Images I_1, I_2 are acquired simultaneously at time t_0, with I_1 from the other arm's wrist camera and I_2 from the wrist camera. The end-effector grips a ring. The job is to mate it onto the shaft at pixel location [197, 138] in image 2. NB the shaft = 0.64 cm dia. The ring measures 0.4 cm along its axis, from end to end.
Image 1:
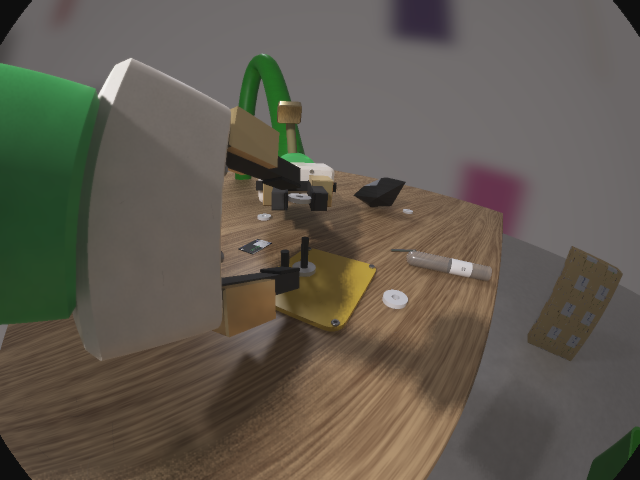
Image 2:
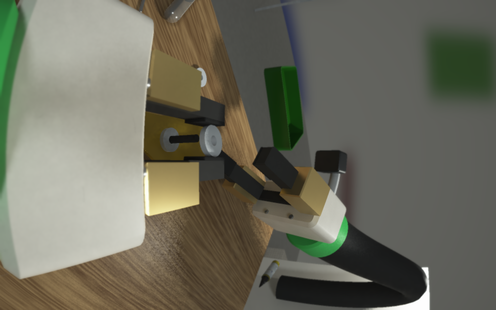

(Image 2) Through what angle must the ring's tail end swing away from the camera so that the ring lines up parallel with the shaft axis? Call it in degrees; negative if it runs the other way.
-1

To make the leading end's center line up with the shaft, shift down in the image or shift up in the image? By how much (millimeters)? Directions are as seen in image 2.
Up, 2.6 mm

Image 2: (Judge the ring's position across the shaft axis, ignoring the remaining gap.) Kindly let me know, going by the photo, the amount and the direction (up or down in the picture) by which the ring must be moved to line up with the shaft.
Up, 2.6 mm

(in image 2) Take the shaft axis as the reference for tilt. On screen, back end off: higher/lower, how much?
Higher, 5°

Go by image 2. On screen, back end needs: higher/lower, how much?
Lower, 5°

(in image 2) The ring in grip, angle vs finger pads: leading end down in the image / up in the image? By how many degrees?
Unclear from this view: probably between 0 degrees and 36 degrees down. I'd look again from closer, or from another side.

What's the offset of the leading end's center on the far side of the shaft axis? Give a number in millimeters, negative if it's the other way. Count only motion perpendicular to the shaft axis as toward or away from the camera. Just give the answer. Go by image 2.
-22.5

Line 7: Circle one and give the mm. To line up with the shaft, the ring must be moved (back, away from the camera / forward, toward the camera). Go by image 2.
Back, away from the camera, 22.5 mm
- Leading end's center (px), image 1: (299, 201)
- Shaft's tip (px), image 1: (305, 238)
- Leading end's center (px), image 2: (208, 141)
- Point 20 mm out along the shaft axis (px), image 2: (218, 137)
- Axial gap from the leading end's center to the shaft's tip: 26.2 mm
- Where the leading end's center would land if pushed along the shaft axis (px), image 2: (178, 142)
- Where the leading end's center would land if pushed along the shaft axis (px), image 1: (298, 228)
